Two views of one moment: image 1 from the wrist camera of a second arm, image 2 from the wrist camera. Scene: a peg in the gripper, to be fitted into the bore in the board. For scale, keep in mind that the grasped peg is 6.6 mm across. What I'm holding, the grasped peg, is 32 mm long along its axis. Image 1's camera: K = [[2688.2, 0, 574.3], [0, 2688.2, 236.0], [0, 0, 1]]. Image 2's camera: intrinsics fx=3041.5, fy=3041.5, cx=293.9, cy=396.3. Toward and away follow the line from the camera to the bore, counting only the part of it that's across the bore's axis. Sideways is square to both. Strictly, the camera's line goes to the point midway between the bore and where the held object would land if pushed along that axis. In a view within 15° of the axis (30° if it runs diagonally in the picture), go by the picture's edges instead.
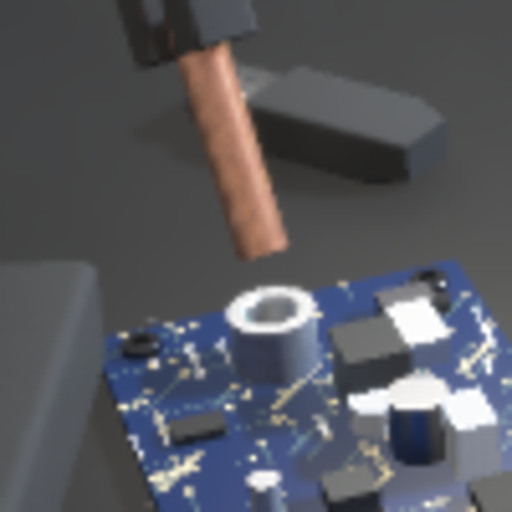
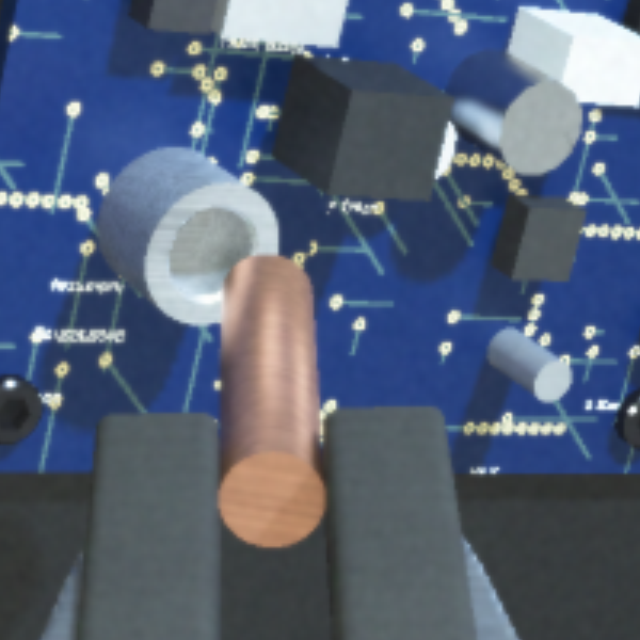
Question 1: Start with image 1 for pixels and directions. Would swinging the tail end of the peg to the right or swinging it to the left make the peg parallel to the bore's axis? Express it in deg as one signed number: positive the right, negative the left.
10
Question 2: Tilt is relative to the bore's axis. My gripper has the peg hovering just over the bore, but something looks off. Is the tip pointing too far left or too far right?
Too far right.
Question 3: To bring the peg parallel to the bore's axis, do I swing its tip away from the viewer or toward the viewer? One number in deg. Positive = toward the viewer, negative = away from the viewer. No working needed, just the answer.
-26
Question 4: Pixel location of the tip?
(263, 253)
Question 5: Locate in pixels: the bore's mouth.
(271, 309)
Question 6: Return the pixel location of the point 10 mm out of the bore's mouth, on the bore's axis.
(262, 242)
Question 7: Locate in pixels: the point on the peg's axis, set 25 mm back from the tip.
(205, 63)
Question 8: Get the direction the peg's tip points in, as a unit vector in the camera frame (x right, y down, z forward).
[0.28, 0.95, 0.09]
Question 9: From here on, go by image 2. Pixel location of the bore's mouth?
(213, 254)
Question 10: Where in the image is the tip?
(266, 296)
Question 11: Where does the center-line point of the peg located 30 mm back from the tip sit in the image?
(271, 484)
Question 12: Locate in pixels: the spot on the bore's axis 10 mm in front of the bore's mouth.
(278, 304)
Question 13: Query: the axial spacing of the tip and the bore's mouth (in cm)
0.8 cm
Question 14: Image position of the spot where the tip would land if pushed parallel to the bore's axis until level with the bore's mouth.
(211, 255)
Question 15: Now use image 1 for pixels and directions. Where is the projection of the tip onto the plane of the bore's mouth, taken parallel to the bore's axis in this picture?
(270, 309)
